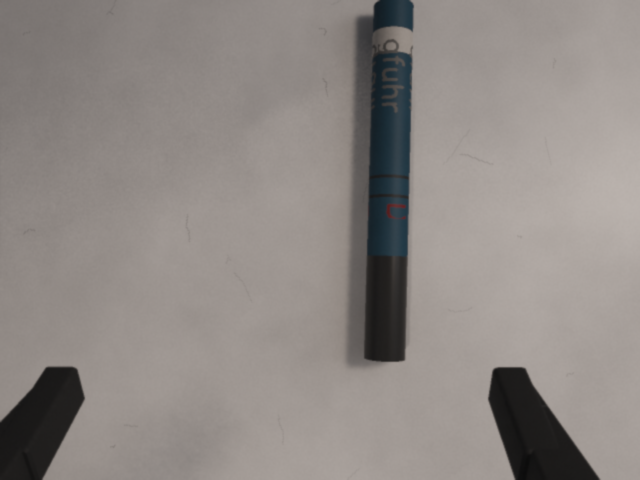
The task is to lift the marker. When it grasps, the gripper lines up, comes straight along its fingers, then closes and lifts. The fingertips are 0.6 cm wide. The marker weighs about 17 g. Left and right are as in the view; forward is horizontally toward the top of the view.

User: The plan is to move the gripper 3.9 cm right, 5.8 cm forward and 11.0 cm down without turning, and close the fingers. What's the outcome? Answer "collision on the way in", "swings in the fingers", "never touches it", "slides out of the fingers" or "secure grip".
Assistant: secure grip
